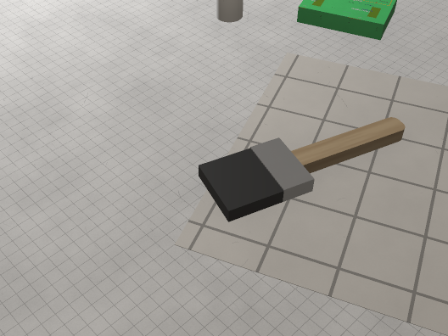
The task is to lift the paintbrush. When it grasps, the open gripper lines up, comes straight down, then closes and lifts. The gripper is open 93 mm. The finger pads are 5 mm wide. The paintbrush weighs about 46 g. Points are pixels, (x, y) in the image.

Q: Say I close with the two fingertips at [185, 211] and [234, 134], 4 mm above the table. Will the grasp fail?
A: Yes
